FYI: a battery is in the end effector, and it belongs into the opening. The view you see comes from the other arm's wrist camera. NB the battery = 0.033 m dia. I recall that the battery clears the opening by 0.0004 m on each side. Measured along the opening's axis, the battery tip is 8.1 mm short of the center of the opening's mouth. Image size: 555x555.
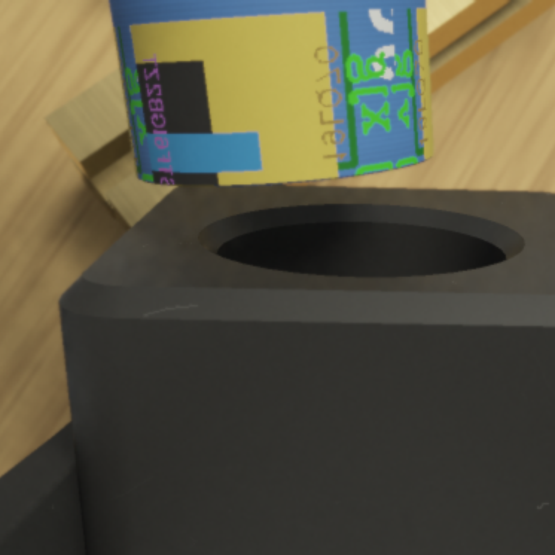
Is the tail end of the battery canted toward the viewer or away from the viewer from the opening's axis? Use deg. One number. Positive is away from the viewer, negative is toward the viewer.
2

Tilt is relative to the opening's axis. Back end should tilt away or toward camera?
toward

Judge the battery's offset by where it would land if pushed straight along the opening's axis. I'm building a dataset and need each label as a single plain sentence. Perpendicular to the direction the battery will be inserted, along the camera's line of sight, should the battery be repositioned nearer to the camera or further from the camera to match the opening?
It should be repositioned further from the camera.

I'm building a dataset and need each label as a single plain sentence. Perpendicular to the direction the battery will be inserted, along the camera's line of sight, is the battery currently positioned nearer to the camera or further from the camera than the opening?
It is positioned nearer to the camera.

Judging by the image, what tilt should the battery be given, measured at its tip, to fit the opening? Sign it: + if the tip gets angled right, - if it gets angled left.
-5°

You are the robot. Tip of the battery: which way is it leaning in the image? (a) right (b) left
a

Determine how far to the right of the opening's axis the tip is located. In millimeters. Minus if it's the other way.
-8.6

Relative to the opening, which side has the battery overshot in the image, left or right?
Left

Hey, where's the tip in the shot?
(287, 165)

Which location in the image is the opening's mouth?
(363, 235)

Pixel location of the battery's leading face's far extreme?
(292, 149)

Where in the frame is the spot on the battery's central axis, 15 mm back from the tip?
(272, 22)

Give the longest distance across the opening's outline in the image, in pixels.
291 px

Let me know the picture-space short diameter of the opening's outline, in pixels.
65 px

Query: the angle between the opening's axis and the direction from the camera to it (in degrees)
77°

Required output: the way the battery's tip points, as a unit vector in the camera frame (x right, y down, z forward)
[0.06, 0.93, 0.35]

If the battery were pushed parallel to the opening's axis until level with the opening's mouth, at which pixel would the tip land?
(288, 236)
